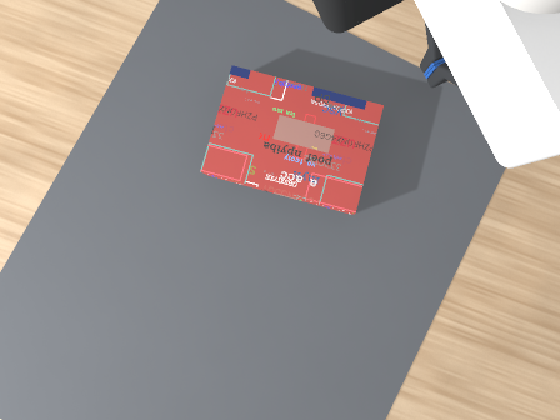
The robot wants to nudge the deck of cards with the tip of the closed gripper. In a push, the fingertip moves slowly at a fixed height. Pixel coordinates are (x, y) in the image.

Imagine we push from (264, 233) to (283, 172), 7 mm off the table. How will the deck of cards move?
It slides along with almost no turn.
